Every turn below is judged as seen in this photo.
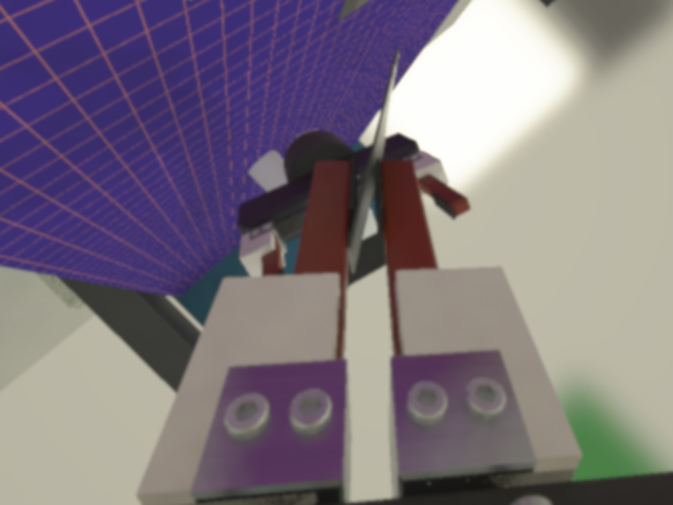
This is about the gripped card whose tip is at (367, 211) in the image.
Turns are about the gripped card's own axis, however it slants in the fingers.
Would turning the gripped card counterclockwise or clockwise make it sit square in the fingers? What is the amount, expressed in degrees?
14 deg counterclockwise
